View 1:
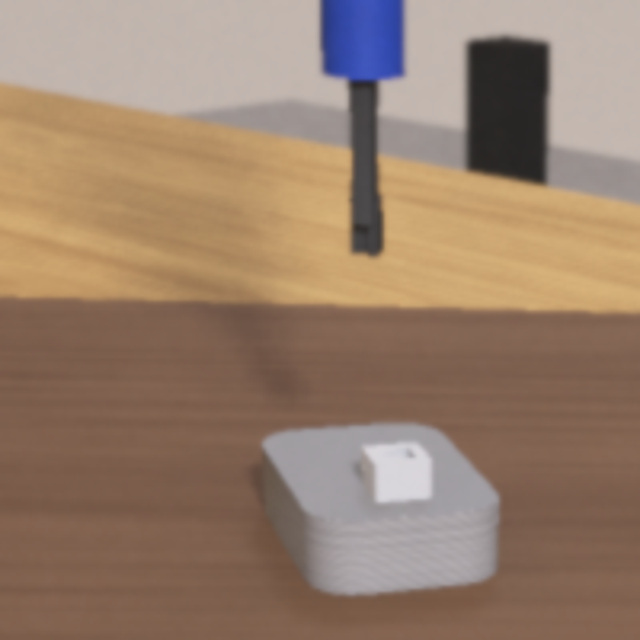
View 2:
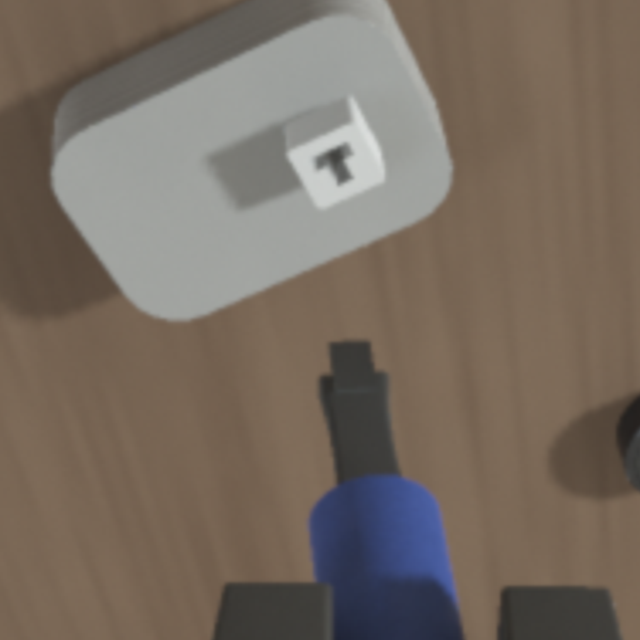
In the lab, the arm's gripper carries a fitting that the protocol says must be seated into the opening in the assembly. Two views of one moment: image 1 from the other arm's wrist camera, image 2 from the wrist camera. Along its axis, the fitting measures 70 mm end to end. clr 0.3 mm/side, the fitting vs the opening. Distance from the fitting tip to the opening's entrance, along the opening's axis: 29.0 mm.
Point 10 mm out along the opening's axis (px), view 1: [396, 388]
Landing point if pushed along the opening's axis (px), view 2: [324, 200]
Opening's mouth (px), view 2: [337, 166]
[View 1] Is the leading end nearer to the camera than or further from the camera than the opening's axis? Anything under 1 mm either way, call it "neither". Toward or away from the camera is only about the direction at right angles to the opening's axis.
Further
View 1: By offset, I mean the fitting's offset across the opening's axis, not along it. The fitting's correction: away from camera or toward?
Toward the camera.
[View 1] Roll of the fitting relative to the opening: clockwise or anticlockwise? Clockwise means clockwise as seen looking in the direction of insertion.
Clockwise
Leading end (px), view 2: [348, 356]
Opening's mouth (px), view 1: [396, 453]
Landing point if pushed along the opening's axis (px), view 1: [369, 448]
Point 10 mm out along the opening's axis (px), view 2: [345, 215]
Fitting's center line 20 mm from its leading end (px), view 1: [364, 108]
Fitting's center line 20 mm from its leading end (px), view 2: [369, 487]
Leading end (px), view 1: [366, 253]
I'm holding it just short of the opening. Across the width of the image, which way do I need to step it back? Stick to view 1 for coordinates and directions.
To the right.
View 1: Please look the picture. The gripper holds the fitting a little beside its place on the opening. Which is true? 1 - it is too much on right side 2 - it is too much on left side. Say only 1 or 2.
2
